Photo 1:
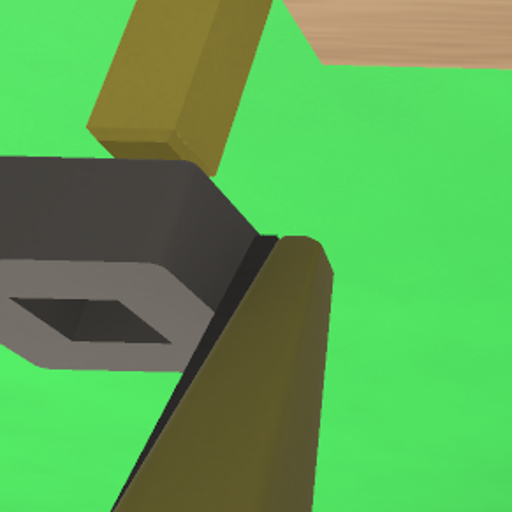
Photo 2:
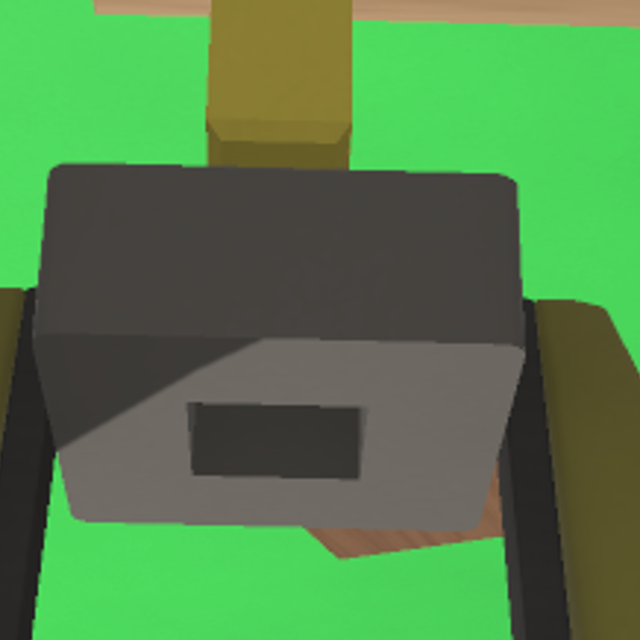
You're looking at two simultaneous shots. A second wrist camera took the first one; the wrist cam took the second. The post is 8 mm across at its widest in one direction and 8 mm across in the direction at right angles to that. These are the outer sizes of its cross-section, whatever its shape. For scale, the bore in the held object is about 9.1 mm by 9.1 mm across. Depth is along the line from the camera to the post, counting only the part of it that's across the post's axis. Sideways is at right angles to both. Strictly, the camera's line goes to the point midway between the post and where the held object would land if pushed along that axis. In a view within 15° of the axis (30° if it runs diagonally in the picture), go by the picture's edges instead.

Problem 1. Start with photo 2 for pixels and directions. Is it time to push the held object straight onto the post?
Yes. It's lined up and straight, so slide it straight on.
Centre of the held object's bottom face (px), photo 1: (129, 224)
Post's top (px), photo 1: (149, 160)
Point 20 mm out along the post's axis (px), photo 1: (78, 357)
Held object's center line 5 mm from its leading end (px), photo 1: (111, 273)
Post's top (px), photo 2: (278, 173)
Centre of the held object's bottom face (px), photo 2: (280, 281)
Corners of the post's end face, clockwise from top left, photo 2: (221, 140), (336, 143), (332, 204), (223, 201)
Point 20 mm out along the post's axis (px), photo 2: (270, 502)
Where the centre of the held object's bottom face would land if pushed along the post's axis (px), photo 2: (283, 172)
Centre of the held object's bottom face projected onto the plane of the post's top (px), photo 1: (152, 159)
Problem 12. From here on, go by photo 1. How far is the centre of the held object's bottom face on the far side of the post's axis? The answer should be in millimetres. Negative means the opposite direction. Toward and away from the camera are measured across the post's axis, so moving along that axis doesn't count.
-0.2
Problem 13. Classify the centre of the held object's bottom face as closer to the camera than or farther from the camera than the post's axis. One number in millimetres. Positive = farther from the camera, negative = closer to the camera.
-0.2
